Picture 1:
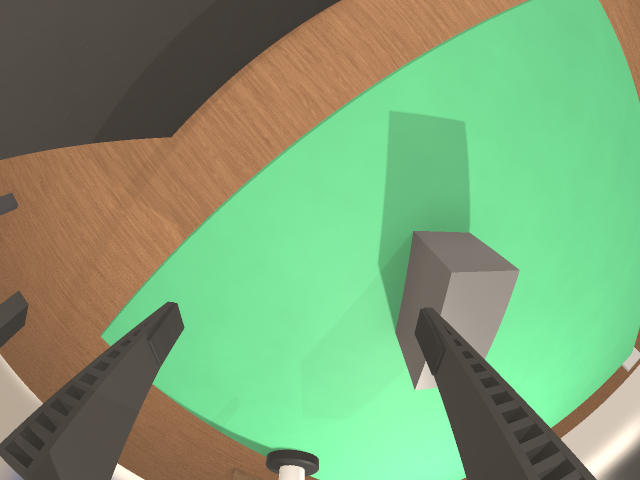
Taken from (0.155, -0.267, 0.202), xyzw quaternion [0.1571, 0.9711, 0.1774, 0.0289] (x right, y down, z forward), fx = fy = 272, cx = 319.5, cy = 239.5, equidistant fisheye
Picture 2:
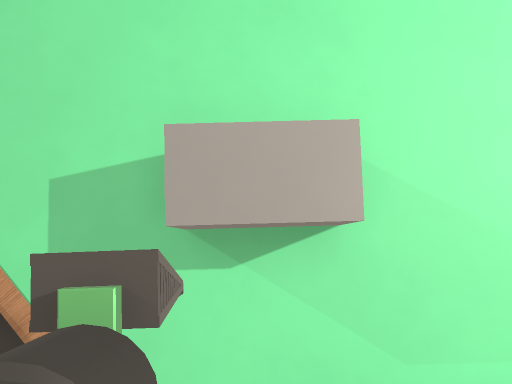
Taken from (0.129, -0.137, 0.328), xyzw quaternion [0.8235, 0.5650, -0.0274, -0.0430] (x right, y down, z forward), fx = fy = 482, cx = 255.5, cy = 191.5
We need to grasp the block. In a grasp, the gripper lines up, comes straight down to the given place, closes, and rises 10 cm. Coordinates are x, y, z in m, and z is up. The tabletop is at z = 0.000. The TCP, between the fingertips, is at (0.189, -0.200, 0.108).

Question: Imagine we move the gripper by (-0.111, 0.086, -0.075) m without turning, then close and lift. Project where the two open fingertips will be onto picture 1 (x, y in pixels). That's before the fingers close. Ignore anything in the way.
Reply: (406, 307) and (513, 298)

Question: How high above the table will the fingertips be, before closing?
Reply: 0.033 m

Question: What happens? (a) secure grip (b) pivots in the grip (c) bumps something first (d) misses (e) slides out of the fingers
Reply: a
